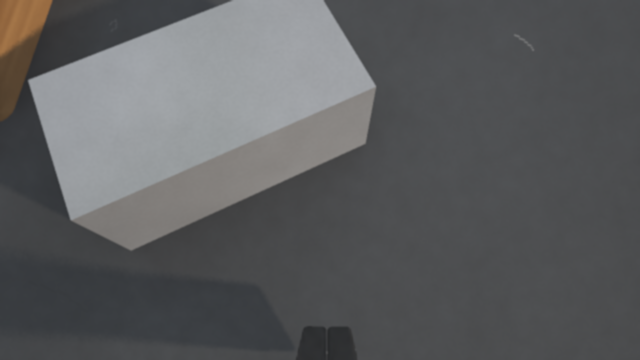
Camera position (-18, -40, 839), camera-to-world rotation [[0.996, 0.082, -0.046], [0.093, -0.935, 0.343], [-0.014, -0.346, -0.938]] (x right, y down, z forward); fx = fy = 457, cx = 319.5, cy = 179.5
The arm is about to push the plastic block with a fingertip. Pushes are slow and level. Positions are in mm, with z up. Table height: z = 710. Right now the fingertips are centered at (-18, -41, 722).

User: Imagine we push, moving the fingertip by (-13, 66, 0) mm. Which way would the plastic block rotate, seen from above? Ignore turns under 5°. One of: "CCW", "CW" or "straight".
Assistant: CCW
